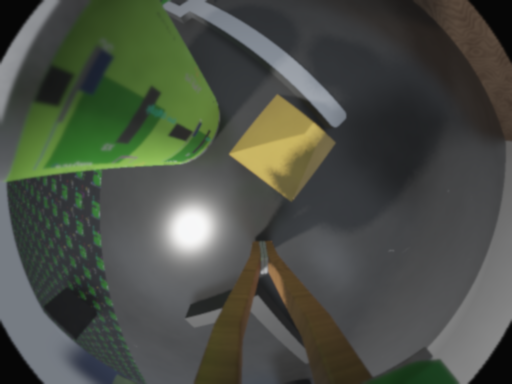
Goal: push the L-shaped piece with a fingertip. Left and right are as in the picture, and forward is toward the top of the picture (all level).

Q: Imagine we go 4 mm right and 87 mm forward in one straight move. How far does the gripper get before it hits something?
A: About 43 mm
